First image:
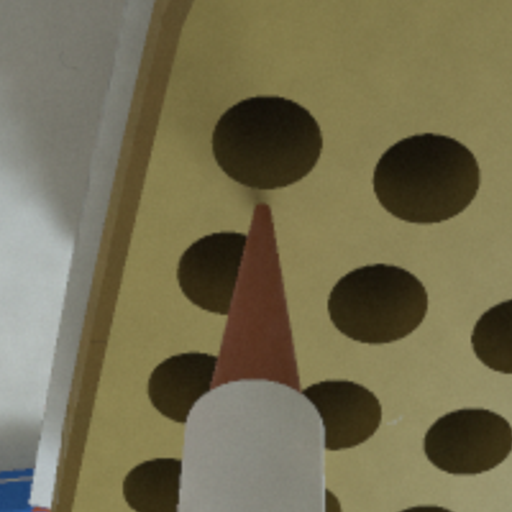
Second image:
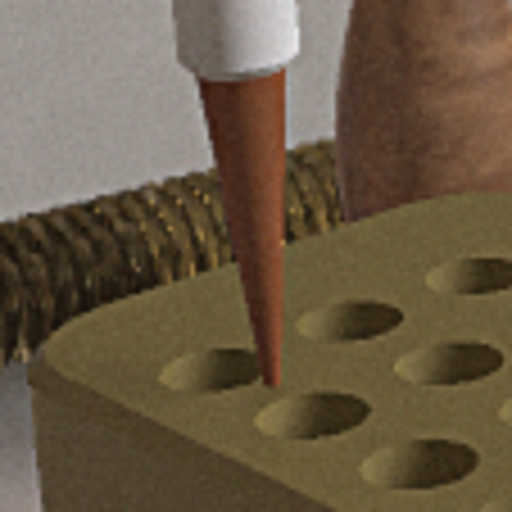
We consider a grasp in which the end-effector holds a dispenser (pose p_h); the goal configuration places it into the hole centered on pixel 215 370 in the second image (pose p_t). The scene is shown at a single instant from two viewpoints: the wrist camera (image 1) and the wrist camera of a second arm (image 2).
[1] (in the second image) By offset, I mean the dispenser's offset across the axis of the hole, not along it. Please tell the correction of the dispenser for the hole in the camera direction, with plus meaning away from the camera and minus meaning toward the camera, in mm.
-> +4.4 mm
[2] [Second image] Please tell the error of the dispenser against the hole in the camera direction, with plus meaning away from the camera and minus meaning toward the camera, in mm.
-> -4.4 mm
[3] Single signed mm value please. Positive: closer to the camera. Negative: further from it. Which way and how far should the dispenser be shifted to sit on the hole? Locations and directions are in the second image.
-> -4.4
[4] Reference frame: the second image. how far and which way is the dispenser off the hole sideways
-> 4.2 mm right
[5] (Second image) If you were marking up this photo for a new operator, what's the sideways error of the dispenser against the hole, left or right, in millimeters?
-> Right, 4.2 mm
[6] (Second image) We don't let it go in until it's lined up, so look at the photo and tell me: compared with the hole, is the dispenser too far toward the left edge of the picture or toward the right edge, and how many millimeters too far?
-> Toward the right edge, 4.2 mm
